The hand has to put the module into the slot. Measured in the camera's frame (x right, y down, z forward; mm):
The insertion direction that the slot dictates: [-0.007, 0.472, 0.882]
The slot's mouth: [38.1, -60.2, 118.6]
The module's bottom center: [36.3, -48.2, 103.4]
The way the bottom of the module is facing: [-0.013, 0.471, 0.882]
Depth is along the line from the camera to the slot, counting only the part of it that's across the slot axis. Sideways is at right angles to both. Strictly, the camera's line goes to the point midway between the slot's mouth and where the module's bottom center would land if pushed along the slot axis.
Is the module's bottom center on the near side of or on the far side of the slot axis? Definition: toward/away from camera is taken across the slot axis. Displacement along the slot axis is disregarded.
Near side
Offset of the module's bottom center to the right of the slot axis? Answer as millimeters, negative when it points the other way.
4
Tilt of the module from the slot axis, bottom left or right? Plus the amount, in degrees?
0 deg
